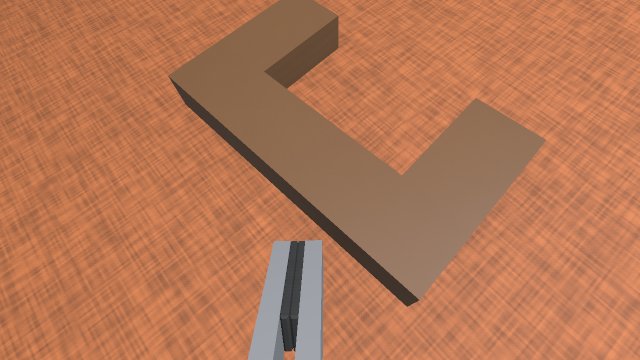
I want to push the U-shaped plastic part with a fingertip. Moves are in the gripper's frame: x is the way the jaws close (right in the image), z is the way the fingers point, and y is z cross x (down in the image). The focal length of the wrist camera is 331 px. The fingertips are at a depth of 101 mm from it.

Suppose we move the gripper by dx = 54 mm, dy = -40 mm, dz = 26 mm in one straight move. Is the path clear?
No

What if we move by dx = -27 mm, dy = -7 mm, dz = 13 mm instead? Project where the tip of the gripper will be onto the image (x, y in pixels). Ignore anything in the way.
[221, 215]
